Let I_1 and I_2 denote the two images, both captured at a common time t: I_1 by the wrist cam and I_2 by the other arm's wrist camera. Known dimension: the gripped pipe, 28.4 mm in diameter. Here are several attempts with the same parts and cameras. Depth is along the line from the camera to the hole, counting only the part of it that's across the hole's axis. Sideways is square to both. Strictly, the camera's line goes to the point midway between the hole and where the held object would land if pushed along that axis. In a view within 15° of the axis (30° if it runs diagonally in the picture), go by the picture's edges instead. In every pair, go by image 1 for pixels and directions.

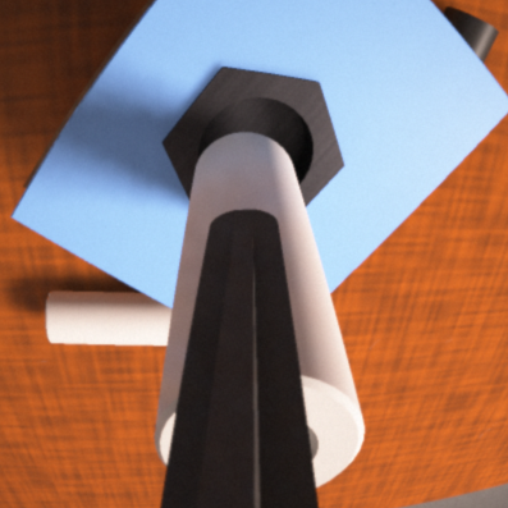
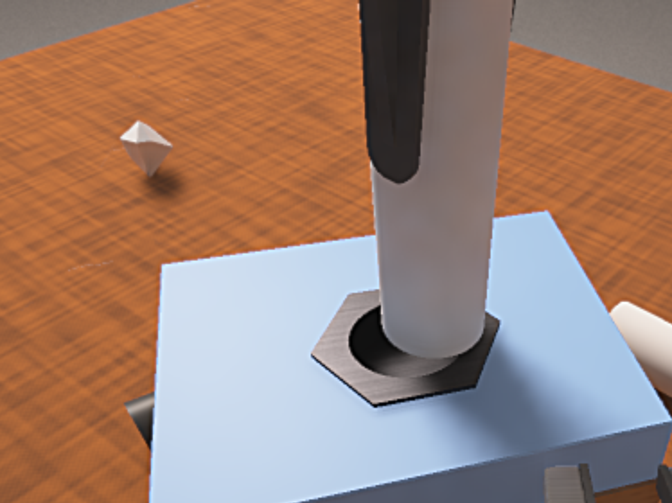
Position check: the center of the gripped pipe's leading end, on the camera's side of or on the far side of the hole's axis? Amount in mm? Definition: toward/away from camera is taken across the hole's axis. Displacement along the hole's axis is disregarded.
5.2 mm to the far side
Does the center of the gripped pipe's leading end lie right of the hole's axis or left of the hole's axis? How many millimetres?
5.8 mm left

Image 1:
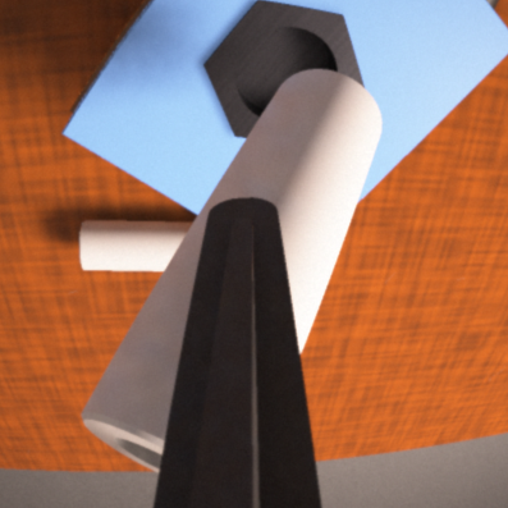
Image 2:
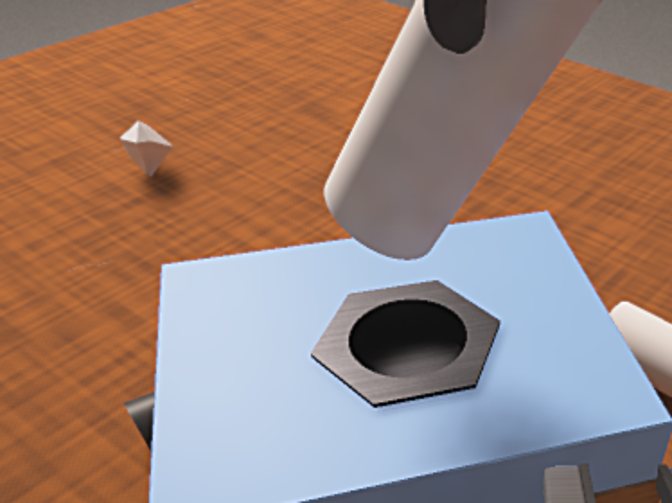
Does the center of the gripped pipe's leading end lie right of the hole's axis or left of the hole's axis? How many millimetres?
3.2 mm right

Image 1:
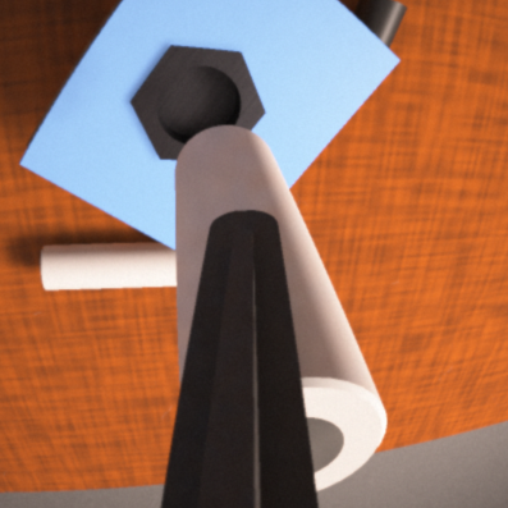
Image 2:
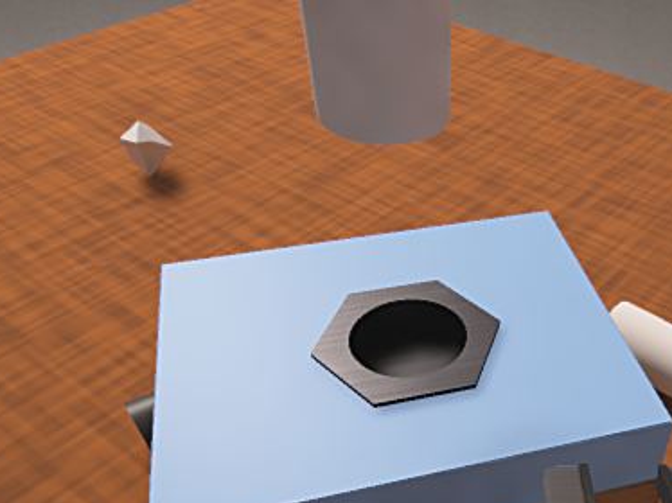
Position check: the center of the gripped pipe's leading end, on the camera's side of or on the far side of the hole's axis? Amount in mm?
2.7 mm to the far side
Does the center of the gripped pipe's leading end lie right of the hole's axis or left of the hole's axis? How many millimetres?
0.6 mm right

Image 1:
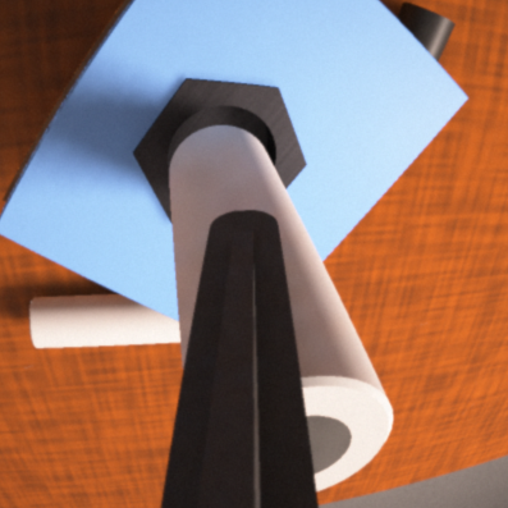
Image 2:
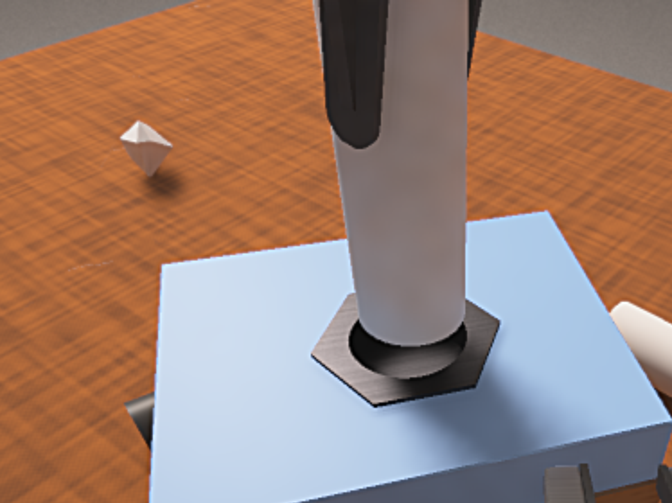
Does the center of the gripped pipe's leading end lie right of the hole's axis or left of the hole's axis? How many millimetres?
2.4 mm left
